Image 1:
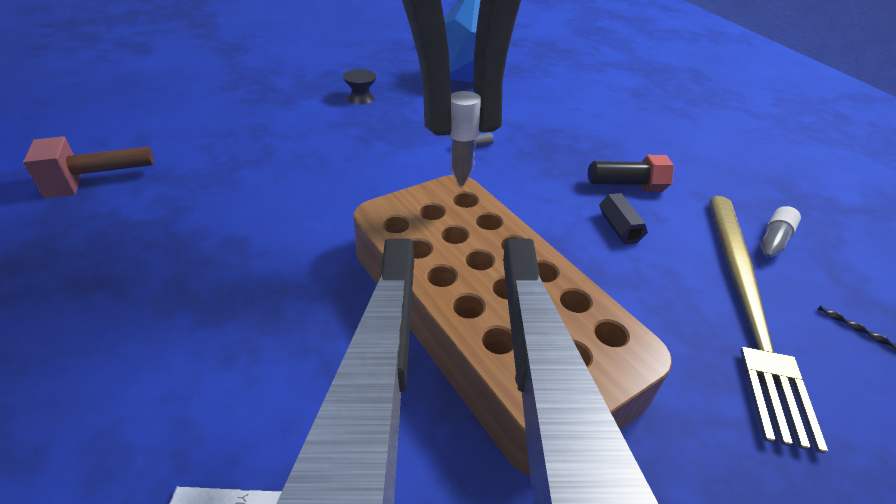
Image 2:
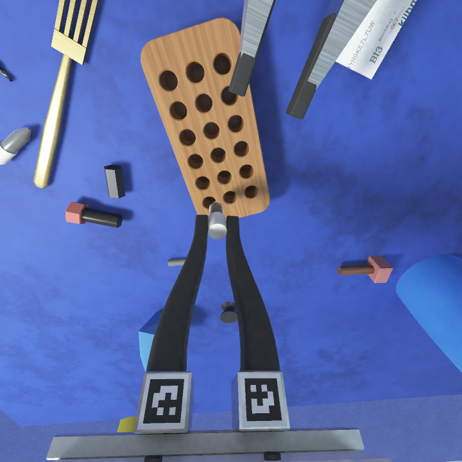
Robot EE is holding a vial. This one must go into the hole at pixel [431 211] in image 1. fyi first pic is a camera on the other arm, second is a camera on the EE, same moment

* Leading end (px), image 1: (461, 186)
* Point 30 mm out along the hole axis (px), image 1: (434, 149)
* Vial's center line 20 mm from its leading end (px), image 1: (462, 143)
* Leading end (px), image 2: (215, 202)
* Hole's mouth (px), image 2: (230, 197)
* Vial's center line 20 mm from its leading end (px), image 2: (216, 216)
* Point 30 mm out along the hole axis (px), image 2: (232, 215)
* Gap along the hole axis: 11.6 mm
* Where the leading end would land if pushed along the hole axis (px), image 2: (215, 196)
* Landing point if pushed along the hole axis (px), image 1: (459, 208)
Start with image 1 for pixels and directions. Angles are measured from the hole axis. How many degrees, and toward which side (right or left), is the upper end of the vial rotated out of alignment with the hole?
2° to the left
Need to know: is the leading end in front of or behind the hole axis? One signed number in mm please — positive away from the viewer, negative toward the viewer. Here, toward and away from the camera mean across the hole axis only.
2.8
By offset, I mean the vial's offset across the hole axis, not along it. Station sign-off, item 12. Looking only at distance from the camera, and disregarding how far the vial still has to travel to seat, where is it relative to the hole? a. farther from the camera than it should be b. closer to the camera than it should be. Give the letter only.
a
